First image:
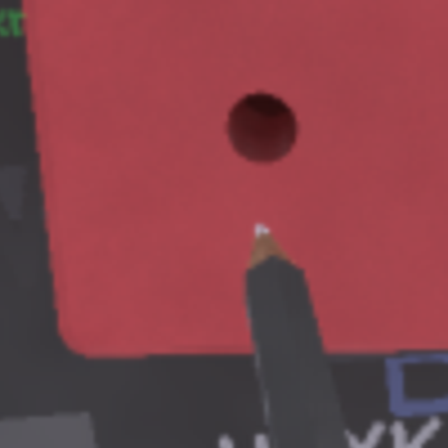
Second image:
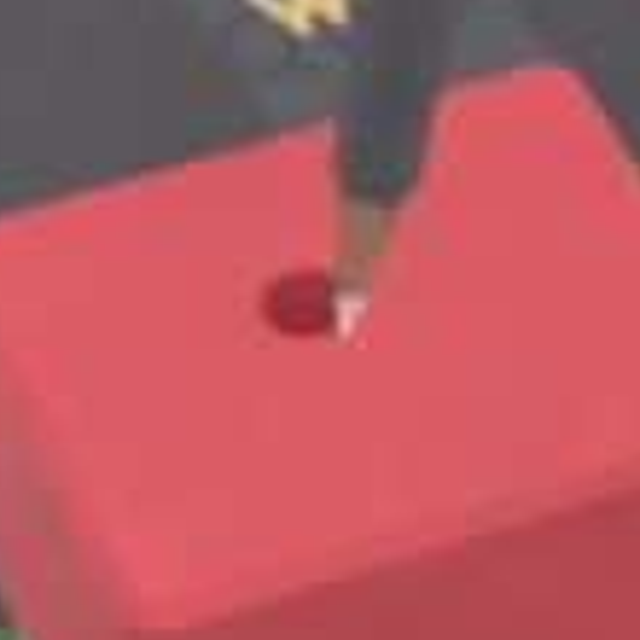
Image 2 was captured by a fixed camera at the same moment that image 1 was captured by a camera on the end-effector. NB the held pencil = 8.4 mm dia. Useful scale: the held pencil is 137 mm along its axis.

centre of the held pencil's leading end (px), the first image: (260, 227)
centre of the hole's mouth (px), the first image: (262, 128)
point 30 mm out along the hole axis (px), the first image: (250, 190)
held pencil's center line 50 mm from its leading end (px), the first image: (298, 396)
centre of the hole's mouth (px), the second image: (305, 303)
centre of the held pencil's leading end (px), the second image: (344, 328)
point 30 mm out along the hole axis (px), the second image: (300, 65)
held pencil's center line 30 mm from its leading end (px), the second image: (391, 94)
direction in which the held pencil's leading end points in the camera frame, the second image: [-0.16, 0.54, 0.82]
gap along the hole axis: 7.3 mm
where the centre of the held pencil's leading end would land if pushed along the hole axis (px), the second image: (345, 382)
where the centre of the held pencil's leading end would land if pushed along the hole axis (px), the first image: (263, 211)

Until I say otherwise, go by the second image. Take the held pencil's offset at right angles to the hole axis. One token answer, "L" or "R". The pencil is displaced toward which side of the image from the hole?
R

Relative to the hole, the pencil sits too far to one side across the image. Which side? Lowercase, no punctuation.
right

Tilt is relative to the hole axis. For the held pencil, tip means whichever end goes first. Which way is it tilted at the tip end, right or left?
left

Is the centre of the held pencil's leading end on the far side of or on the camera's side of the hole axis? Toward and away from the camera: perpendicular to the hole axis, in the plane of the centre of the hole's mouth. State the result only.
camera's side

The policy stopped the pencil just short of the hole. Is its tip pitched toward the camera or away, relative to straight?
Its tip is pitched away from the camera.

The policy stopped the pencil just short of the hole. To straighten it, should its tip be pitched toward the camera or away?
Its tip should be pitched toward the camera.

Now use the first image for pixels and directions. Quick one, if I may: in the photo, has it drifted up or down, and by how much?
Down, 11.0 mm

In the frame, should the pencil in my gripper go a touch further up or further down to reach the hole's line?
up
